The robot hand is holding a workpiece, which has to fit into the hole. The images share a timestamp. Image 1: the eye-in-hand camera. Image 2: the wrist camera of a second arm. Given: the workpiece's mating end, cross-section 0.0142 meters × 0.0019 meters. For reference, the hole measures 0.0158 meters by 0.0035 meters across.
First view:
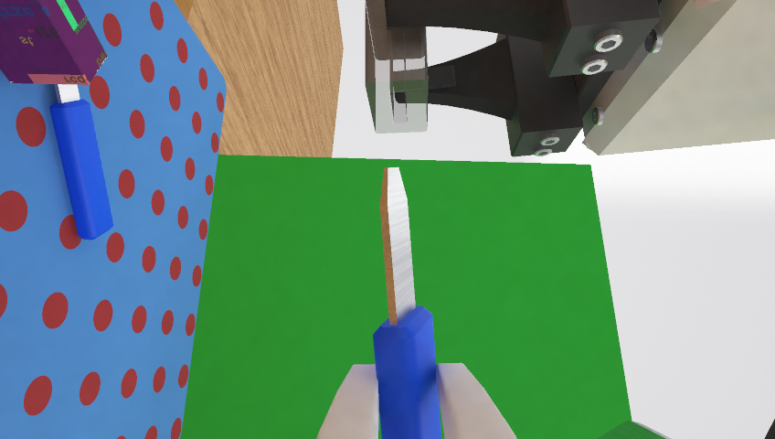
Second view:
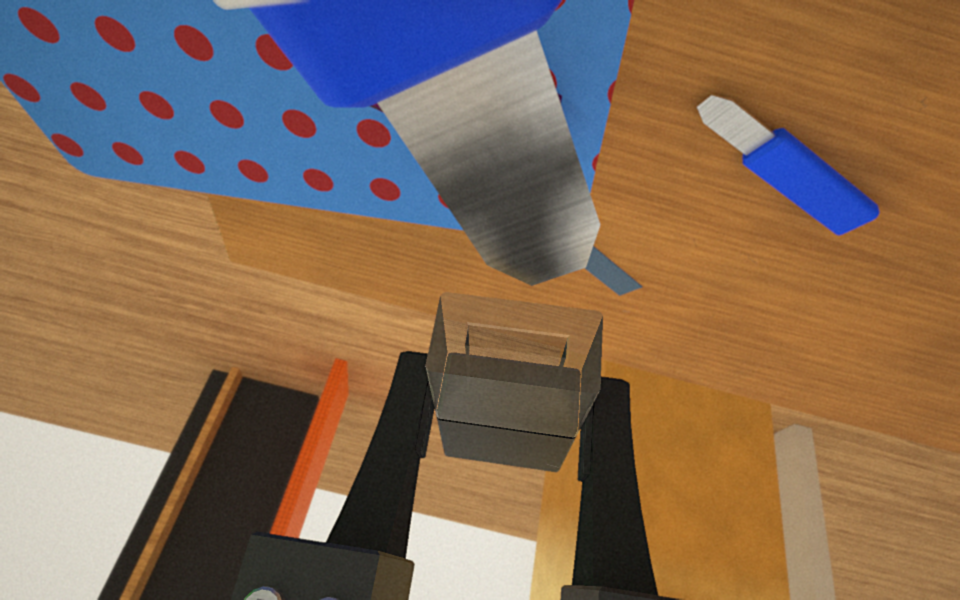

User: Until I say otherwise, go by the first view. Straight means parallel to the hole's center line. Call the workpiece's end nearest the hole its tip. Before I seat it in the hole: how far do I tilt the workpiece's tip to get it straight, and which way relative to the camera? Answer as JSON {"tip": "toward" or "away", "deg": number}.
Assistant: {"tip": "away", "deg": 21}

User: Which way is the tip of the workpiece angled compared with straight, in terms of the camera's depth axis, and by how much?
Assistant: Toward the camera, 21°

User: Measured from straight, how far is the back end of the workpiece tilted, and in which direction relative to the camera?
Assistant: 21°, away from the camera

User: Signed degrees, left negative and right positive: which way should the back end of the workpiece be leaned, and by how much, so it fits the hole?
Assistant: -4°

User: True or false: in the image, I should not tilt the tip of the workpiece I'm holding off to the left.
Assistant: True

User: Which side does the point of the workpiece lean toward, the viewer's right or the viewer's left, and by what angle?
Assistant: The viewer's left, 4°

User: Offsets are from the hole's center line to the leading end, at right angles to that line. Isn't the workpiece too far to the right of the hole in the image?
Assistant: No

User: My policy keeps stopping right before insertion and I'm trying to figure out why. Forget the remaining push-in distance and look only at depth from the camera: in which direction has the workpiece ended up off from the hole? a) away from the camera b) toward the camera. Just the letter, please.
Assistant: b

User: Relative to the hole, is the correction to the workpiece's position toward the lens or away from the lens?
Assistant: Away from the lens
